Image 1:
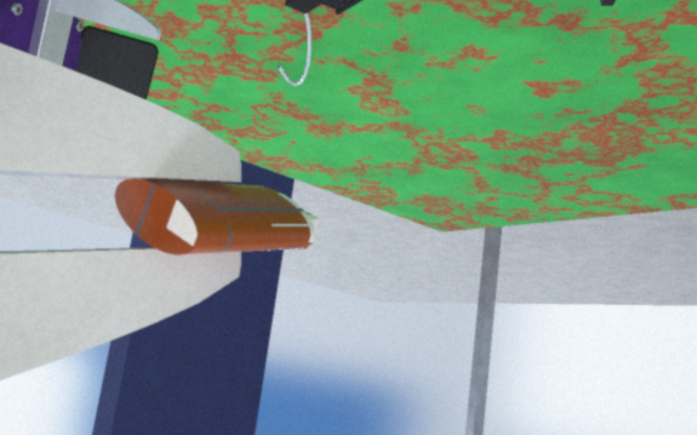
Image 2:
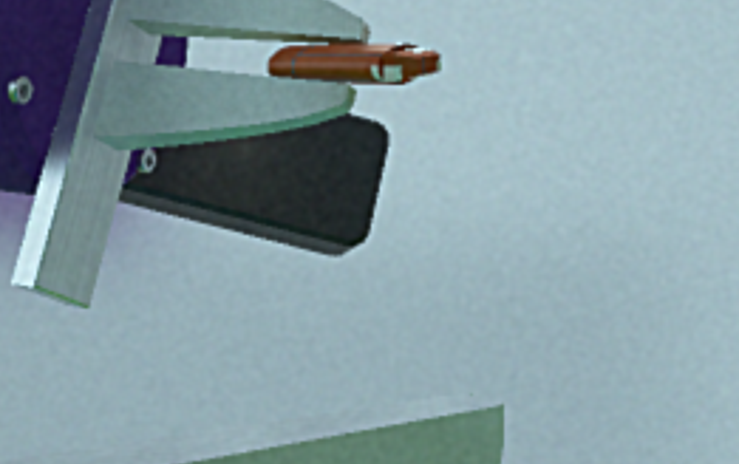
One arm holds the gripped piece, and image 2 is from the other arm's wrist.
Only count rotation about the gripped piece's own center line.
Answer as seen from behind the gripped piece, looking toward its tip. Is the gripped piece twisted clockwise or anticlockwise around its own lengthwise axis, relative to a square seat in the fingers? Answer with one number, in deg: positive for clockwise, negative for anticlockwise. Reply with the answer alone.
27

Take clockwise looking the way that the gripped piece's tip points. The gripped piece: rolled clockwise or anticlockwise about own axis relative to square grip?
clockwise

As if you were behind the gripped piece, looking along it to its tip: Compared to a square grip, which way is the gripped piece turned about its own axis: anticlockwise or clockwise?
clockwise

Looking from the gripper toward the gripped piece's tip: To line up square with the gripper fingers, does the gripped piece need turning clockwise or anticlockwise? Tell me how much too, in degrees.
anticlockwise, 27 degrees
